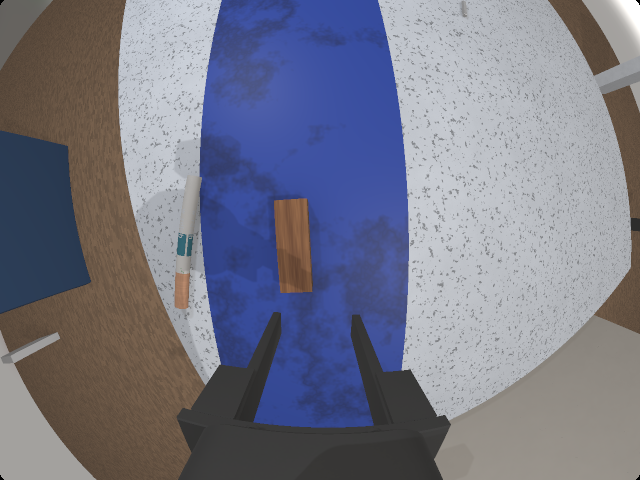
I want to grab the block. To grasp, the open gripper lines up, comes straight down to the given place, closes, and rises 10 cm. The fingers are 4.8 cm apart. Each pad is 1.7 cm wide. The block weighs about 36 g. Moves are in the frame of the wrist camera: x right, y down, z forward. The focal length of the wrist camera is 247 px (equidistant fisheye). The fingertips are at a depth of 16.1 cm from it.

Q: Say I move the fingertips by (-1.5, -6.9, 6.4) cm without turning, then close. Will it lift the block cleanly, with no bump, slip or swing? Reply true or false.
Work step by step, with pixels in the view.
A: Open fingertips: (275, 227) and (327, 228)
Their height above the table: 1.2 cm
Way in: clear.
The fingers overlap it by 1.4 cm from their tips.
Width at the pads: 2.8 cm
Once gripped, the pads press on it head-on.
Weight: about 36 g
Center of mass: (294, 245), 1.6 cm horizontally from the middle of where it's gripped
The pads can hold that.
Answer: true

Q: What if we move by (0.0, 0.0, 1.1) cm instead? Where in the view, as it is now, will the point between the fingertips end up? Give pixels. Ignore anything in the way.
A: (316, 320)

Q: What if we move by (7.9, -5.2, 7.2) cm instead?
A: (398, 245)
